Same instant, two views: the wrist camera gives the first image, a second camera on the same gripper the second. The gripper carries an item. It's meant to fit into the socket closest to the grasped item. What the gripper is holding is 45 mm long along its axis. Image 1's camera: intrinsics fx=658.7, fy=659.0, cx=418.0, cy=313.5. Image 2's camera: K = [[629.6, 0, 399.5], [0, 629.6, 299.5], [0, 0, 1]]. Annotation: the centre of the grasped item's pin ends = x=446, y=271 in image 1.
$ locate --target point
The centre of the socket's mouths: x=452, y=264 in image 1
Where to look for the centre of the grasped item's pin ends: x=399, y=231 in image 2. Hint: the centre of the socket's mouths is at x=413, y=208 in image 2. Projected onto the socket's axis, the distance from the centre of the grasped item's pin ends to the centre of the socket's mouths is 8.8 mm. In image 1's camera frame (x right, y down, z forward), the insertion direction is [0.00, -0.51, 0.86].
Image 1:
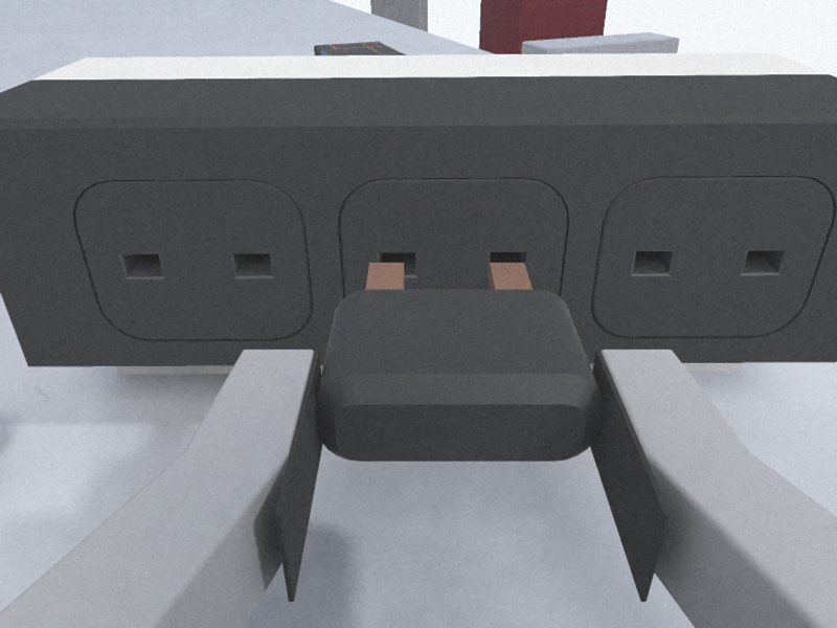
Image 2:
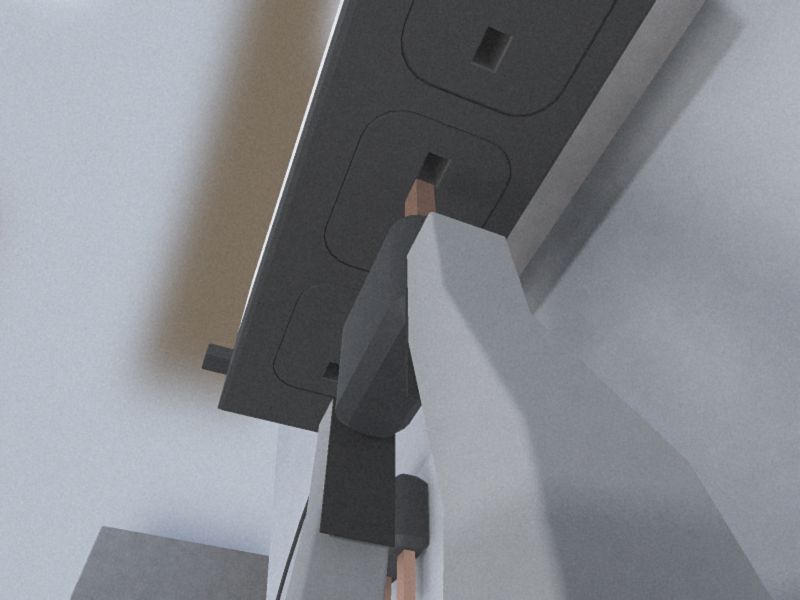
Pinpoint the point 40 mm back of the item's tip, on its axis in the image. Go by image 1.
x=457, y=408
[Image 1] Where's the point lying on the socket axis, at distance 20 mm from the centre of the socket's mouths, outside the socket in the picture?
x=457, y=316
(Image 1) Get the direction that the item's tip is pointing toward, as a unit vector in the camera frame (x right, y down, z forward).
[0.00, -0.51, 0.86]
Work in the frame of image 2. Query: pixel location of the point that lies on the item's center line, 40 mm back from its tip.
x=399, y=361
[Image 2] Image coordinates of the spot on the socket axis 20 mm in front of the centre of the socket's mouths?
x=415, y=260
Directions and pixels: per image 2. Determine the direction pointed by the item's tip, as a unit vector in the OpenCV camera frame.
[0.00, -0.66, 0.75]
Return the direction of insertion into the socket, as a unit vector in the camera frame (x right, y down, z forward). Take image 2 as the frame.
[0.00, -0.66, 0.75]
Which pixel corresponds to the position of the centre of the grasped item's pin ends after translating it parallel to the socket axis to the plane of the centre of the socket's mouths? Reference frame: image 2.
x=399, y=209
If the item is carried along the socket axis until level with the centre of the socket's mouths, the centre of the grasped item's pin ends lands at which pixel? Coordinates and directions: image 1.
x=444, y=251
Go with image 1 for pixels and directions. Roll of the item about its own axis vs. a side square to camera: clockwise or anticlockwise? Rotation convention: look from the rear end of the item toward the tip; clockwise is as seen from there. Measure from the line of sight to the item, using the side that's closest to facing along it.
Clockwise
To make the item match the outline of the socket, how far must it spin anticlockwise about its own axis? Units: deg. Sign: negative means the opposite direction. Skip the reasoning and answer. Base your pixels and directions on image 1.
0
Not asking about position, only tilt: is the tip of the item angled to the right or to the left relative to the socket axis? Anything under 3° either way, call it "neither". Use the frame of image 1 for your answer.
neither
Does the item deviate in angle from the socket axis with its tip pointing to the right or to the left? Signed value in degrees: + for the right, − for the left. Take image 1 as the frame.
0
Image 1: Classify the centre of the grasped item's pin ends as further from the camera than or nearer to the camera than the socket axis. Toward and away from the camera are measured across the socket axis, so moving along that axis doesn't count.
Nearer
